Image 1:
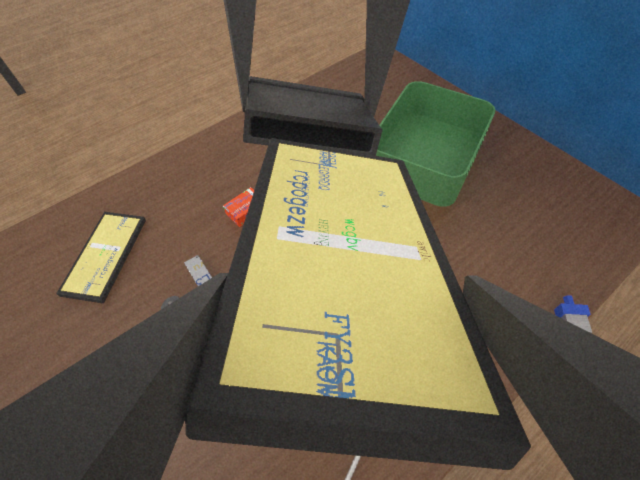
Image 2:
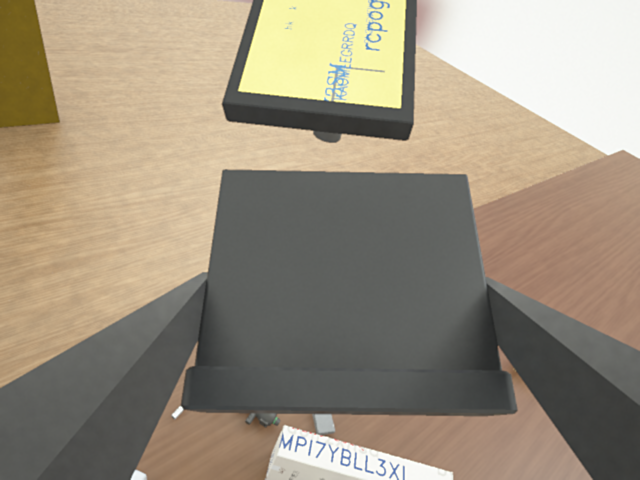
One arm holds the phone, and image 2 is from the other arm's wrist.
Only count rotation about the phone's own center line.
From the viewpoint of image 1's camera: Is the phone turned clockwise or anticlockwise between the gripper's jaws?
Clockwise
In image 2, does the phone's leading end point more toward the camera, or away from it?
Toward
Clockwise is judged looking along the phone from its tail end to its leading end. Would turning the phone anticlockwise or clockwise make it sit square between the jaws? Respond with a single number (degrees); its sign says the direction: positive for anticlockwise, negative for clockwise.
9
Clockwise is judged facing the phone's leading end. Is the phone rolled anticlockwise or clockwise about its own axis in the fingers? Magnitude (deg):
Anticlockwise, 9°
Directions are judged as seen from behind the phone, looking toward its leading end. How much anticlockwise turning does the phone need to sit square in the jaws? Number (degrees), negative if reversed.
9
